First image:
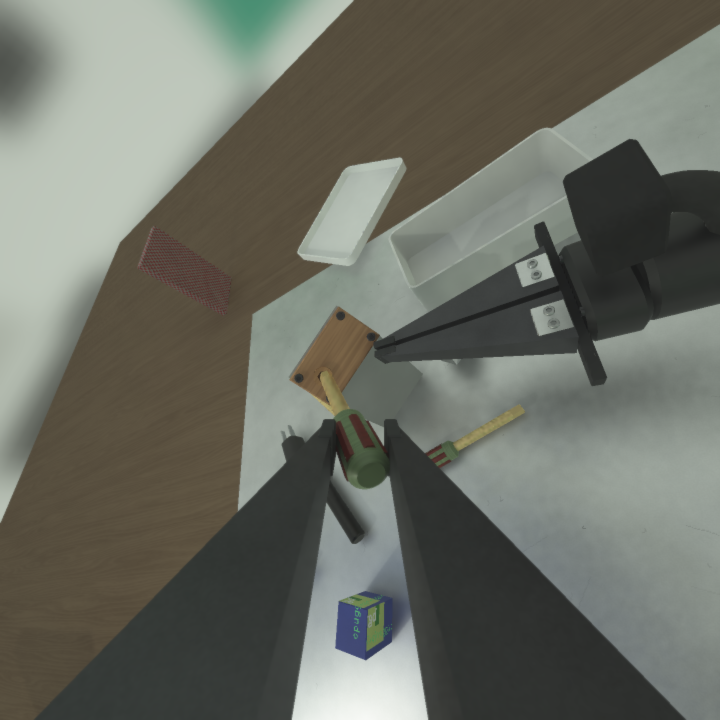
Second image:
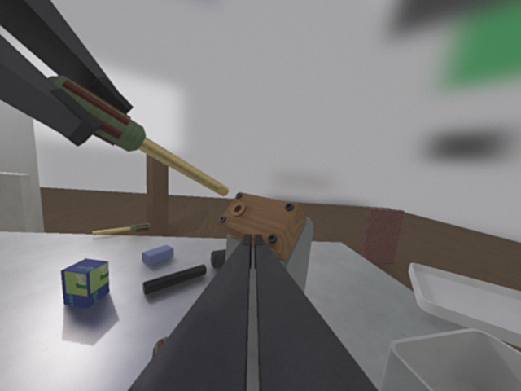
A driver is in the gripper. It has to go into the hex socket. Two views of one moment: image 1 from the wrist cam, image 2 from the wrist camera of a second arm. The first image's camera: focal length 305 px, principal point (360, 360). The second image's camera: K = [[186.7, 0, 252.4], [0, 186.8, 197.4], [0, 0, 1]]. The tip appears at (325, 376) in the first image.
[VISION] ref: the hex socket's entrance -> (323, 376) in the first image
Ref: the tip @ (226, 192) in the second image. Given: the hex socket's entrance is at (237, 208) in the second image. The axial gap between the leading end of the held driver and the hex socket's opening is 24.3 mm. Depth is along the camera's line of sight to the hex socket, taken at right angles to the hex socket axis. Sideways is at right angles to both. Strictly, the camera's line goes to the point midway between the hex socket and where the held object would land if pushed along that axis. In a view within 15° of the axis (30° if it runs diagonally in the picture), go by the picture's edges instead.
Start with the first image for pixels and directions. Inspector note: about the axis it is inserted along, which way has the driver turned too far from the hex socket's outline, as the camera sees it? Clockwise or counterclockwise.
counterclockwise
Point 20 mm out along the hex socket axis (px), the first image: (323, 380)
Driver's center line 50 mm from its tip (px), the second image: (169, 158)
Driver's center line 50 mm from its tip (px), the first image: (339, 406)
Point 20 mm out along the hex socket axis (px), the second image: (225, 195)
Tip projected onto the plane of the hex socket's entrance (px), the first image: (325, 372)
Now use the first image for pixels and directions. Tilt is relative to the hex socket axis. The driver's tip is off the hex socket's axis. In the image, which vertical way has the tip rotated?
Up
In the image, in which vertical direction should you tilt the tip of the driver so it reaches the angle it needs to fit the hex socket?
Down
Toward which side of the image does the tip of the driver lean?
Left
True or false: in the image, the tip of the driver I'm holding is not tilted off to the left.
False
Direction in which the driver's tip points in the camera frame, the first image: [-0.26, -0.28, 0.92]
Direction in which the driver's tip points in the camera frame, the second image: [0.64, 0.41, 0.65]
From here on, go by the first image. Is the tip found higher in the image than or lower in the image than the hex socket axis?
Higher
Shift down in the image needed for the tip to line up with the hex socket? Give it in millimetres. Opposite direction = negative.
3.3
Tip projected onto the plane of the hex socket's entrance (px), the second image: (240, 208)
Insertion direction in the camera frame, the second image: [0.45, 0.60, 0.66]
